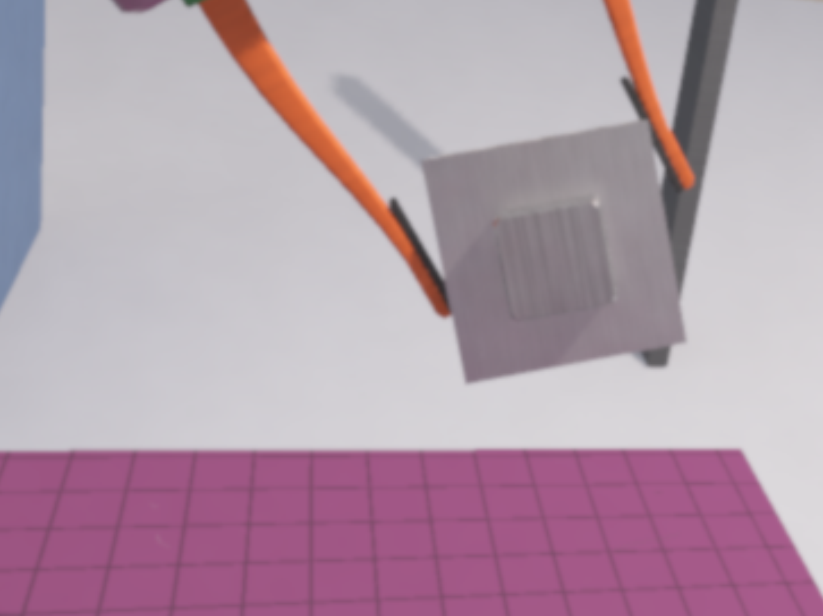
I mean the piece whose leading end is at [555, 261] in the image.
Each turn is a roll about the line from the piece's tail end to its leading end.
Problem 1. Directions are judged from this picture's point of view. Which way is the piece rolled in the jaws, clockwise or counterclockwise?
Clockwise
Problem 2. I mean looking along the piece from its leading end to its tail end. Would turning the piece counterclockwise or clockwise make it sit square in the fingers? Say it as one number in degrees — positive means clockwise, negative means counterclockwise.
-17
